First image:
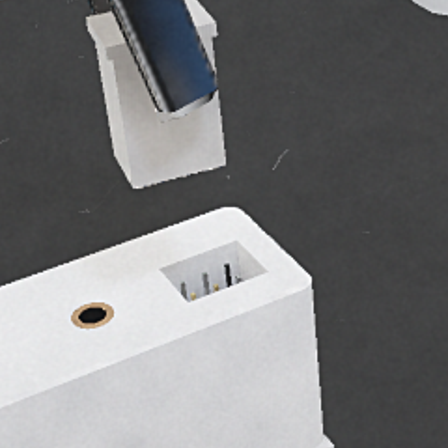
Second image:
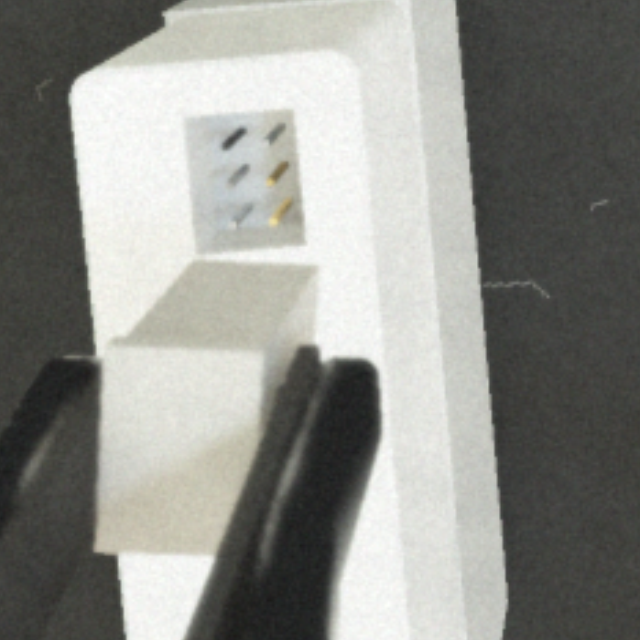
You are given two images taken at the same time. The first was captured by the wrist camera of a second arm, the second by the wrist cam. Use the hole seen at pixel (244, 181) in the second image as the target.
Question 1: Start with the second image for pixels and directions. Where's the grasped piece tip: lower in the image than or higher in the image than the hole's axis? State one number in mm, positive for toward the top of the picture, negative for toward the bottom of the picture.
-7

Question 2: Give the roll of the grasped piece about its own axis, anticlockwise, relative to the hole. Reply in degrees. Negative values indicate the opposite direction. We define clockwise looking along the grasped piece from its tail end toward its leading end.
-8

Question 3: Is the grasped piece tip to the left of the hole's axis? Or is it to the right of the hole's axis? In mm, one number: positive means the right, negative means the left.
7

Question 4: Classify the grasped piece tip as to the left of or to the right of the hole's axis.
right

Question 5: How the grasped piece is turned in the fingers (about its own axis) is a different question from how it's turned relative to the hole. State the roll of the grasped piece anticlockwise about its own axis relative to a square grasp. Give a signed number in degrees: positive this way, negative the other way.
-3
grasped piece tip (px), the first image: (169, 161)
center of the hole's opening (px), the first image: (213, 270)
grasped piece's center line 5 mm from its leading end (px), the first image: (165, 132)
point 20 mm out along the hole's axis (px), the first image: (200, 167)
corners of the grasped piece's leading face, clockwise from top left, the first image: (114, 156), (203, 134), (226, 166), (133, 190)
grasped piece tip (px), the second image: (253, 339)
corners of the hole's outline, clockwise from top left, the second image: (181, 117), (294, 107), (307, 245), (195, 256)
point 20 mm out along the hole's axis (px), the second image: (191, 240)
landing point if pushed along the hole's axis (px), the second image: (315, 245)
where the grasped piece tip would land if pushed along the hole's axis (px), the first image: (190, 305)
